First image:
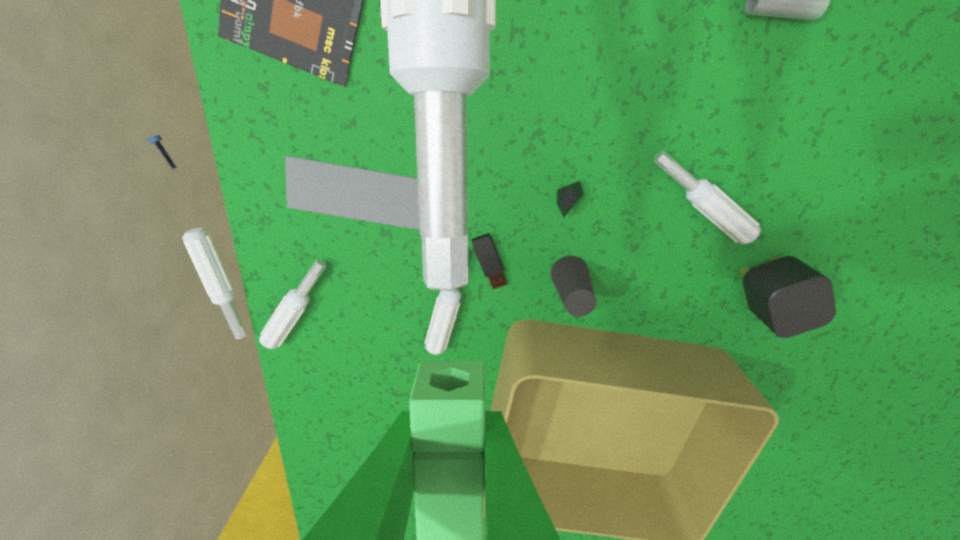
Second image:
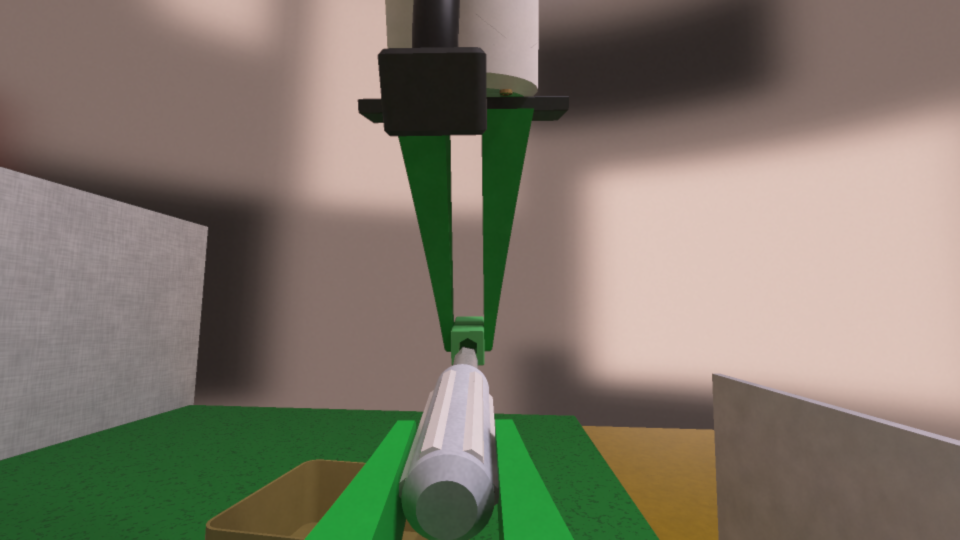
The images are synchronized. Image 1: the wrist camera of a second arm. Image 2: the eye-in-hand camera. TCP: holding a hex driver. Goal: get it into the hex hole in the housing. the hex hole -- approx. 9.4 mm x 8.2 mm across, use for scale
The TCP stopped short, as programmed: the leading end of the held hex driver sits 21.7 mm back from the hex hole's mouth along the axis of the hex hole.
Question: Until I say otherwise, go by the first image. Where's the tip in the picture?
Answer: (445, 284)

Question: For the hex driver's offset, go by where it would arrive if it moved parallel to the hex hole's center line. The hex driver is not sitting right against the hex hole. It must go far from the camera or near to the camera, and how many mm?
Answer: Far from the camera, by 2 mm.

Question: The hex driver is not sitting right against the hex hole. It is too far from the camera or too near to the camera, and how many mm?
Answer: Too near to the camera, by 2 mm.

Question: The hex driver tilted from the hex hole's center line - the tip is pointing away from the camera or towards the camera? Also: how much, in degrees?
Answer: 0°

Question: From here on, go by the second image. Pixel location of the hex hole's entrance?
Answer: (467, 348)

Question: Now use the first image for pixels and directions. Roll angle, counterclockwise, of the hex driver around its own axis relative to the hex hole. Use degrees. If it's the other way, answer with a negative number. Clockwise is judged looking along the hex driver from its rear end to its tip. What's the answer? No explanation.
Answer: 17

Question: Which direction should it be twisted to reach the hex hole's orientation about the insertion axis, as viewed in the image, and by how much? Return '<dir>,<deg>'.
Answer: clockwise,17

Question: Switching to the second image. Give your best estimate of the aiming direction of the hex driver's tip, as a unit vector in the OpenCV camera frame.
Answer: [0.00, -0.07, 1.00]

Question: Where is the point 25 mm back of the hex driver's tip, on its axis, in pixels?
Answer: (463, 378)

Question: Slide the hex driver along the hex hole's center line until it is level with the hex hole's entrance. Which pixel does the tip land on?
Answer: (468, 344)

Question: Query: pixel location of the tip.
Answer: (466, 357)

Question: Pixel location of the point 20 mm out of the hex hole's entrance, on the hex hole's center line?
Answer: (466, 360)

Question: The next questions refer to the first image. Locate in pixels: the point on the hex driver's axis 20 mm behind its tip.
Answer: (442, 178)

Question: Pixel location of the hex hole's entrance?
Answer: (449, 379)

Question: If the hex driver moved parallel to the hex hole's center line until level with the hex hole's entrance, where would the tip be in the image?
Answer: (447, 383)

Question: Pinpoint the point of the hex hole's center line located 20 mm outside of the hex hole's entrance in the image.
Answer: (447, 289)

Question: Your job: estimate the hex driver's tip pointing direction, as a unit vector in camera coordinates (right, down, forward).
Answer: [0.00, 0.96, 0.29]
